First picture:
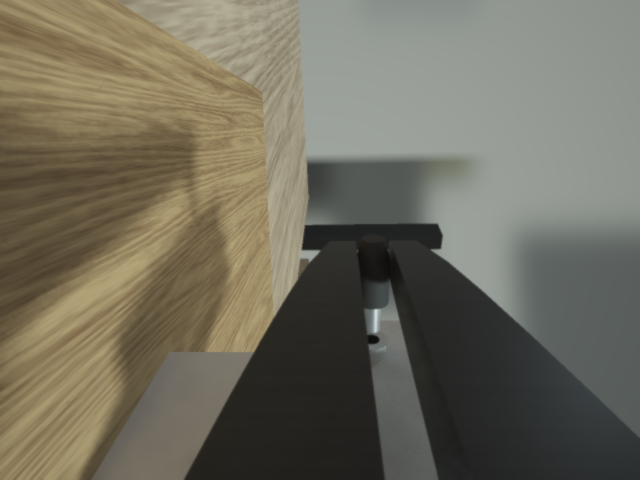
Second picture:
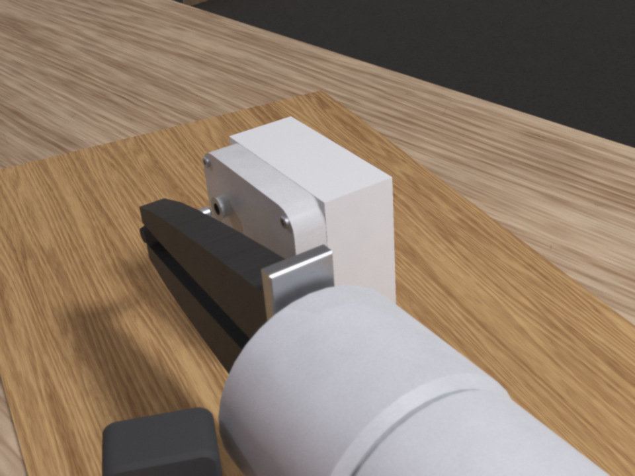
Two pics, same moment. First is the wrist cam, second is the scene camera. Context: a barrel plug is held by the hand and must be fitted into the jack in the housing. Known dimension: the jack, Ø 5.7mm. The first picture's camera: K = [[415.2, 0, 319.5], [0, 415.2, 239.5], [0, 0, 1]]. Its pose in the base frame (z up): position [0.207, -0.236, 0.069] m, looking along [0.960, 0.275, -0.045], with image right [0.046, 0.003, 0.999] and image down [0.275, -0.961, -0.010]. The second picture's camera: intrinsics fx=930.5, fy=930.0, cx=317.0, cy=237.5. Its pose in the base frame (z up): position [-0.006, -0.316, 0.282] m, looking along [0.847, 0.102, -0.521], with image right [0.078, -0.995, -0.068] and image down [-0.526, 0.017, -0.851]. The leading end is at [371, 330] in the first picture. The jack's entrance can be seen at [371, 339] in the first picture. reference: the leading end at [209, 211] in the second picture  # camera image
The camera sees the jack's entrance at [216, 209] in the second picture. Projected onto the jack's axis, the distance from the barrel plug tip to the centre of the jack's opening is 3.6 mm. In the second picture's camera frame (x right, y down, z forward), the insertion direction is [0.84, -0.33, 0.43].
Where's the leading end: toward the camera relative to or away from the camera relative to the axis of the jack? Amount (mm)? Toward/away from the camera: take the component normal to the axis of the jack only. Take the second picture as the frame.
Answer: 0.0 mm

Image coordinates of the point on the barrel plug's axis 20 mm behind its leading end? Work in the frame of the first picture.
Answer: [372, 275]

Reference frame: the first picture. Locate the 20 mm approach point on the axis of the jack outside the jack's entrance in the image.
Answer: [372, 285]

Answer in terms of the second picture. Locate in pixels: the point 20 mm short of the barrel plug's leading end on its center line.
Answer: [169, 226]

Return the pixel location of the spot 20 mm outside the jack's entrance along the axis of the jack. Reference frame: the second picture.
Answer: [176, 223]

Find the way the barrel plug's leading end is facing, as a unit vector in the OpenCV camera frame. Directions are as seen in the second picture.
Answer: [0.84, -0.33, 0.43]

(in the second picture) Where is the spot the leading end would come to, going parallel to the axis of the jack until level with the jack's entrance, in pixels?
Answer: [216, 209]

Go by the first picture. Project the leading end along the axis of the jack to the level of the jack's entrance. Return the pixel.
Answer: [371, 339]
